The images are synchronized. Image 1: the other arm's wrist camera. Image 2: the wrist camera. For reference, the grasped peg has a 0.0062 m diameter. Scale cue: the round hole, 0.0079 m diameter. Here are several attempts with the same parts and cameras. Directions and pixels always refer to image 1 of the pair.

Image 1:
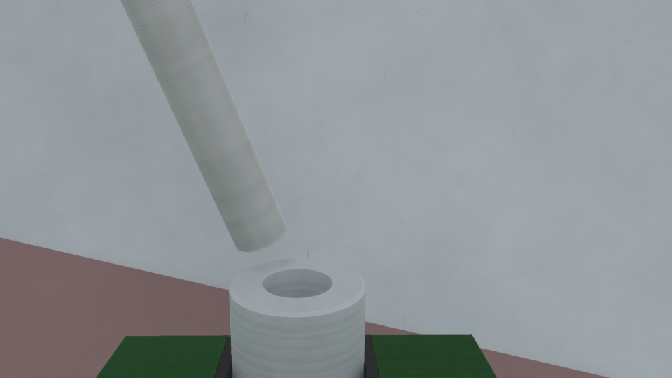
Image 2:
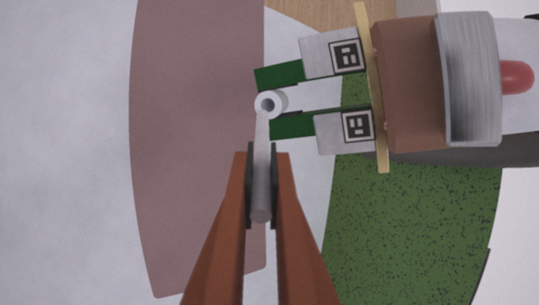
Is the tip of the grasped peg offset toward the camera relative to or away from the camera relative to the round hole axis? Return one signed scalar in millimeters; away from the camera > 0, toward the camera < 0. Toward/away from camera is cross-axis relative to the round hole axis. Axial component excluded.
2.6
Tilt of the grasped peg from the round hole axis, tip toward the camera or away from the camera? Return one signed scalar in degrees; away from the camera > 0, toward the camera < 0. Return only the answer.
10
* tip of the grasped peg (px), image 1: [261, 235]
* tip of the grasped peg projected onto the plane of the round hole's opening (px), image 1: [262, 274]
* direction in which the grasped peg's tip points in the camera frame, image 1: [0.31, 0.83, 0.45]

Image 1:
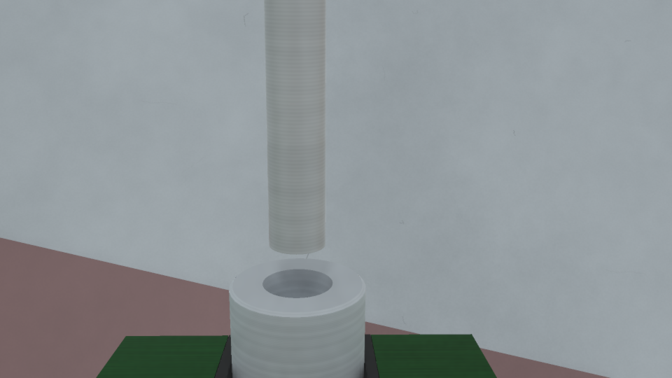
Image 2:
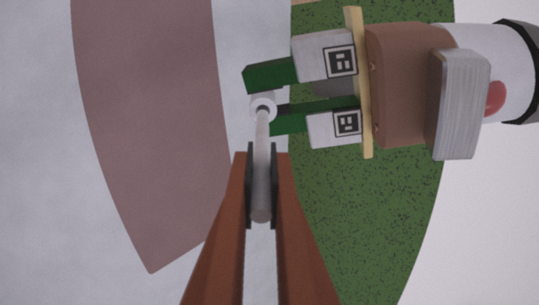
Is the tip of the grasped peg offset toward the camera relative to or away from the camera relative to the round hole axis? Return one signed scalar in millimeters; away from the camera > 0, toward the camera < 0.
0.0
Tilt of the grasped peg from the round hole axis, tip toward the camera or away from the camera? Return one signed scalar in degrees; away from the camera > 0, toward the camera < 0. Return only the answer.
0
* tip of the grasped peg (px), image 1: [297, 243]
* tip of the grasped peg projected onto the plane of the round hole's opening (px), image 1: [297, 282]
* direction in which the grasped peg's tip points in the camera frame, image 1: [-0.01, 0.96, 0.29]

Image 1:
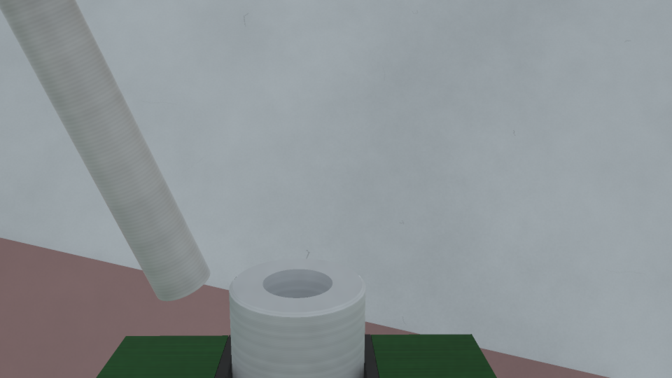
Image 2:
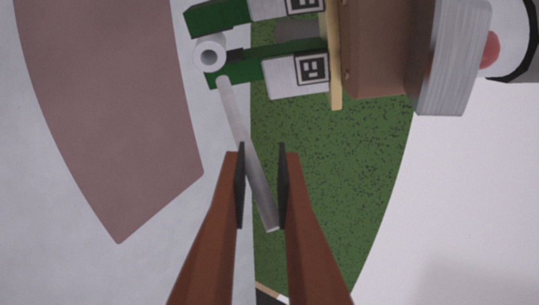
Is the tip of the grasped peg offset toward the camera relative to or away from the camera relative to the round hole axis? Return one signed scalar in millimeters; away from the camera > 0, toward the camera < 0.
-1.3
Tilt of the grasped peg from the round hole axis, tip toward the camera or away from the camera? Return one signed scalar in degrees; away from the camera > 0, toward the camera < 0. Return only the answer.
6
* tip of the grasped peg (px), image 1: [183, 282]
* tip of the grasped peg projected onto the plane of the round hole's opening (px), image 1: [184, 293]
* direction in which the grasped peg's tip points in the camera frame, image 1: [0.33, 0.85, 0.41]

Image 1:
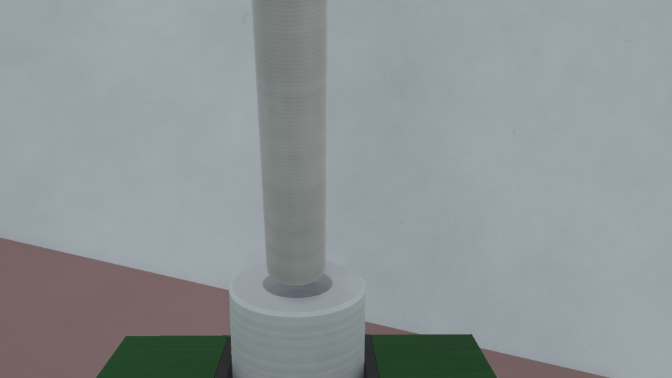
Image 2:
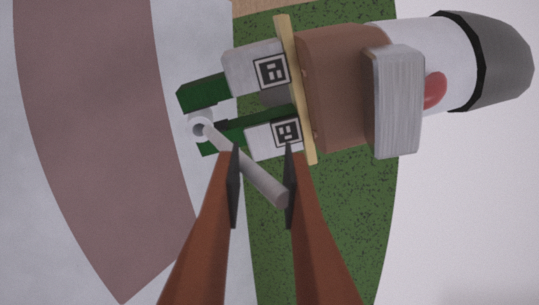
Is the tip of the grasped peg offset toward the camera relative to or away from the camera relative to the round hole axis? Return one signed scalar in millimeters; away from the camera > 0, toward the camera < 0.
-5.0
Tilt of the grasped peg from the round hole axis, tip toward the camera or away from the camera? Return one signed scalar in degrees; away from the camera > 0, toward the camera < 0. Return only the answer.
19
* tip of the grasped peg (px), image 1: [296, 265]
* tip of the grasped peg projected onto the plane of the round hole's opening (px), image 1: [296, 302]
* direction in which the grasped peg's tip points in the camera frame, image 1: [-0.01, 0.81, 0.58]

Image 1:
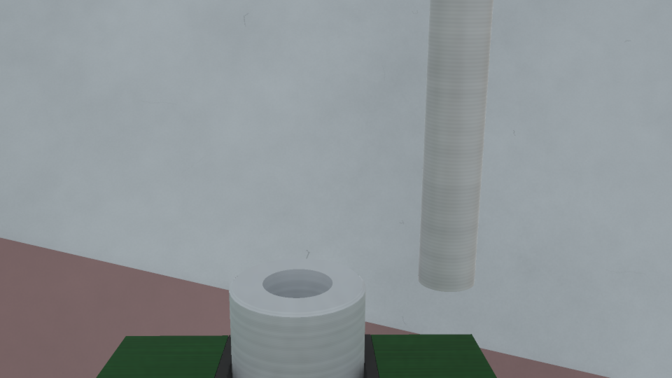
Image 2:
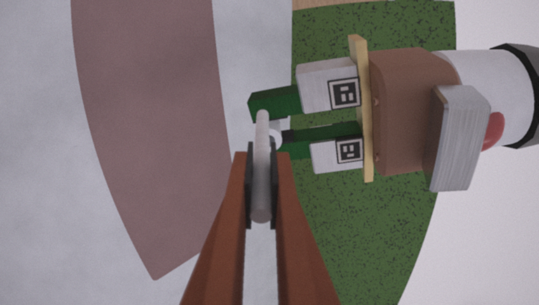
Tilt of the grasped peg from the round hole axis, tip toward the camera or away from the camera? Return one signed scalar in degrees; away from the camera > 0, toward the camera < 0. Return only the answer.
0
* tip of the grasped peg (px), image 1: [446, 280]
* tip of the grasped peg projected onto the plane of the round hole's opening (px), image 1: [445, 286]
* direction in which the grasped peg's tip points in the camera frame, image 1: [-0.01, 0.96, 0.29]

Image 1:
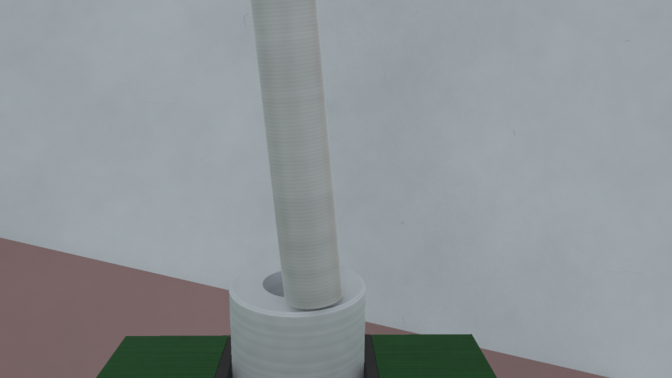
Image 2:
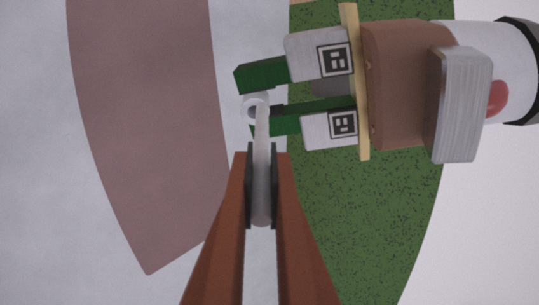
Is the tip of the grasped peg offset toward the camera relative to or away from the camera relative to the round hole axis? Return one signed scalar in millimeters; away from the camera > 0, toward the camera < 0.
-4.5
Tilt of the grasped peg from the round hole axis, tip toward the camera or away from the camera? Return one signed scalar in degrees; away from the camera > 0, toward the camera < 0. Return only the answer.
-1
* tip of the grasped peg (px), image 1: [313, 296]
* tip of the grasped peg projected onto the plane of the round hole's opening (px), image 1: [313, 300]
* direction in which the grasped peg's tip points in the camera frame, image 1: [0.09, 0.96, 0.27]
